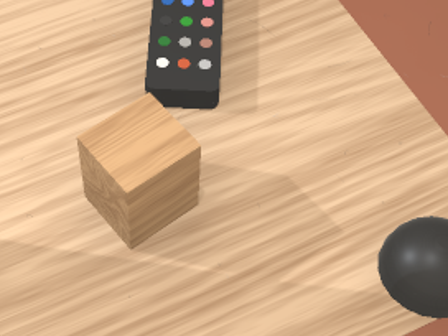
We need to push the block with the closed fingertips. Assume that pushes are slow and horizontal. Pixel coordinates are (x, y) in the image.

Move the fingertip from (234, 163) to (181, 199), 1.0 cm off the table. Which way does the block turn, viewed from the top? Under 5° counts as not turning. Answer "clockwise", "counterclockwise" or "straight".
clockwise

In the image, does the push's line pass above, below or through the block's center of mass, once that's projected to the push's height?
Below it

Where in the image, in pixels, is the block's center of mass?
(140, 172)

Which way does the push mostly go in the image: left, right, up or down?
left
